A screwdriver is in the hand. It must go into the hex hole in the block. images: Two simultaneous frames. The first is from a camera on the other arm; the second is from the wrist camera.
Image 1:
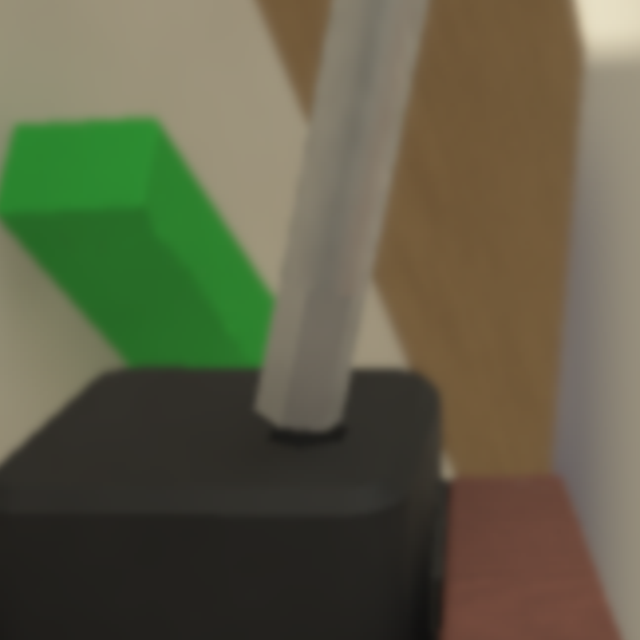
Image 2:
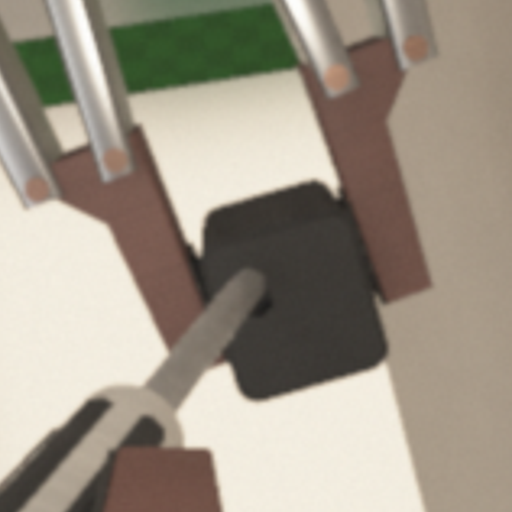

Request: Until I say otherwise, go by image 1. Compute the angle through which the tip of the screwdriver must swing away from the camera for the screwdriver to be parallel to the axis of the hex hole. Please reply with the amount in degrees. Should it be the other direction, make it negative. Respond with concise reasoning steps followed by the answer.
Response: If it were straight, the screwdriver would be seen about 73° from end-on
It's seen about 70° from end-on
Its rear end leans 73 - 70 = 3° nearer to the camera, so its tip points further from the camera
Answer: -3
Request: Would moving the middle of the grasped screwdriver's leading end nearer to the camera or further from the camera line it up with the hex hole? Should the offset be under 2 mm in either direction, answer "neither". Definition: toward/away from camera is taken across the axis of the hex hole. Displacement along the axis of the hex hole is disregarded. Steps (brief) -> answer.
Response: Image 1: tip at (297, 419), hex hole at (307, 433)
Image 2: tip at (250, 283), hex hole at (256, 302)
Let g be the gap along the axis, d the offset away from image 1's camera, and s the offset to the right in image 1
s ≈ -0.7 mm
In image 1 it looks 1.0 mm out along the axis: 0.95 g + 0.31 d = 1.0
In image 2 it looks -3.5 mm out along the axis: 0.21 g + 0.92 d + 0.32 s = -3.5
Solving: g = 2.4 mm, d = -4.1 mm
Answer: further
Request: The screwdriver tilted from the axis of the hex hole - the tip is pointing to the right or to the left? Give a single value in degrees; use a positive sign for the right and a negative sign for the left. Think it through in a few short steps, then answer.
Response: Tip at (297, 419)
20 mm back along its center line: (353, 138)
If it were straight, that would be at (285, 130)
The difference has a component of 66.8 px to the right
At about 15.33 px/mm, that's 66.8 / 15.33 = 4.4 mm
Its rear end leans asin(4.4 / 20) = 13° that way, so its tip points to the left
Answer: -13
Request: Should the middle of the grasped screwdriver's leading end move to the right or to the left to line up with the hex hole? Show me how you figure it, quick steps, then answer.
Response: Tip at (297, 419), hex hole at (307, 433)
Gap along the axis ≈ 2.4 mm
Pushed straight in, it lands at (298, 452)
Its miss has a component of 10.0 px to the left
Scale that way ≈ 14.37 px/mm
Offset = 10.0 / 14.37 = 0.7 mm
Answer: right
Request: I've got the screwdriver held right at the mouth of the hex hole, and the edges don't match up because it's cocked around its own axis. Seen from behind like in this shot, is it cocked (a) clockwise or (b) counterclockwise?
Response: a
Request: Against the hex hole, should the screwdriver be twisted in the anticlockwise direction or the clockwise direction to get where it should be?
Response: anticlockwise
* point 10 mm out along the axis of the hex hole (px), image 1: (302, 298)
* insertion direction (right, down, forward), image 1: [0.00, 0.97, 0.23]
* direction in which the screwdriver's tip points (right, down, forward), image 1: [-0.23, 0.95, 0.23]
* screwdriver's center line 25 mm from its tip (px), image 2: (220, 321)
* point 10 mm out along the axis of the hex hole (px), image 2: (258, 314)
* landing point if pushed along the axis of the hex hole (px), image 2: (249, 280)
